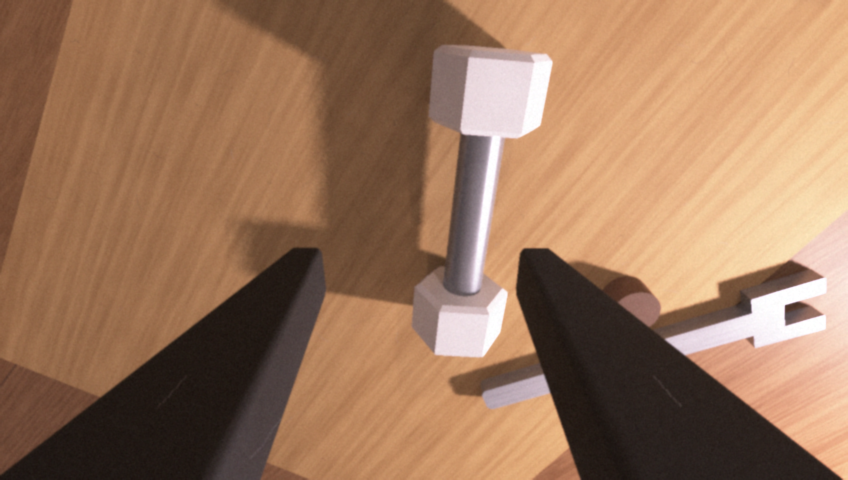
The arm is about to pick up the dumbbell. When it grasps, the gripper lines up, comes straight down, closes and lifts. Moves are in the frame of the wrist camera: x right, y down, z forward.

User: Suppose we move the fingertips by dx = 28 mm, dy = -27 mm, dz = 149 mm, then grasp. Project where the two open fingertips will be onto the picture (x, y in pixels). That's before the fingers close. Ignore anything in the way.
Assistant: (428, 207) and (510, 207)

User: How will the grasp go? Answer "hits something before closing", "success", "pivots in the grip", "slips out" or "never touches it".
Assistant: success
